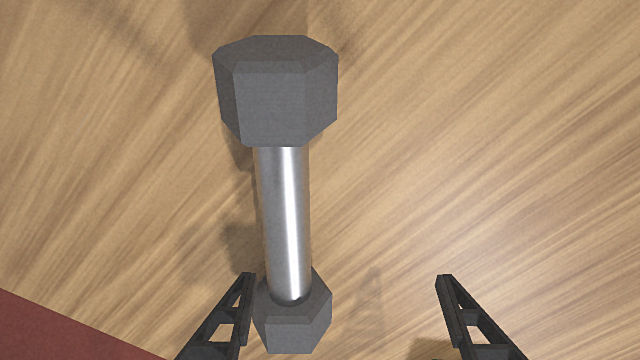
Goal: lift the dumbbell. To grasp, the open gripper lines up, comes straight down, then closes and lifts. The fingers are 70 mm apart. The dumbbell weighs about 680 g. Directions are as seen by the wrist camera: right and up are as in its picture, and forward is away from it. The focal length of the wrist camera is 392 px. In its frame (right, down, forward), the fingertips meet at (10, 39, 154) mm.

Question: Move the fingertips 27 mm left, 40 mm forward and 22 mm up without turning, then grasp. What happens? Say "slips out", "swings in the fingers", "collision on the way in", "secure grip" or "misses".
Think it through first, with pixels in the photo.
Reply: Open fingertips: (215, 212) and (357, 213)
Their height above the table: 16 mm
Way in: clear.
The fingers overlap it by 17 mm from their tips.
Width at the pads: 23 mm
Once gripped, the pads press on it head-on.
Weight: about 680 g
Center of mass: (285, 219), 0 mm horizontally from the middle of where it's gripped
The pads can hold that.
Answer: secure grip

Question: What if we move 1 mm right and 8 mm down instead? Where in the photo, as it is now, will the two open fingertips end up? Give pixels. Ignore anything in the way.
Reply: (258, 299) and (437, 300)

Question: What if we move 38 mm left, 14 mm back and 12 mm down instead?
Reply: (144, 320) and (340, 322)

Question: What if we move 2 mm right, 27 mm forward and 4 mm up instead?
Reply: (269, 254) and (421, 256)
